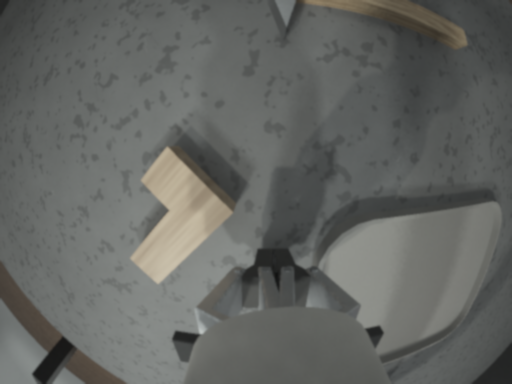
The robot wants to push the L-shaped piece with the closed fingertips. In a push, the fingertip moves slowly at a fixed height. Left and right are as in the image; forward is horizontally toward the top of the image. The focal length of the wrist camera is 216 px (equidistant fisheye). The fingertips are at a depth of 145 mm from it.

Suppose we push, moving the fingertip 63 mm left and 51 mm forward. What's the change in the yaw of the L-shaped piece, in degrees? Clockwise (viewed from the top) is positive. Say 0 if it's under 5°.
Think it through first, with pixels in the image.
The push goes from [272, 263] to [177, 190].
In the image, it goes mostly left.
The center of mass is at [177, 220].
The push's line passes above the center of mass.
Pushing left, above the center of mass, turns it counterclockwise.
Answer: -49

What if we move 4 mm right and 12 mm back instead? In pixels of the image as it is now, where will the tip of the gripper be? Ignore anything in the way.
[277, 276]
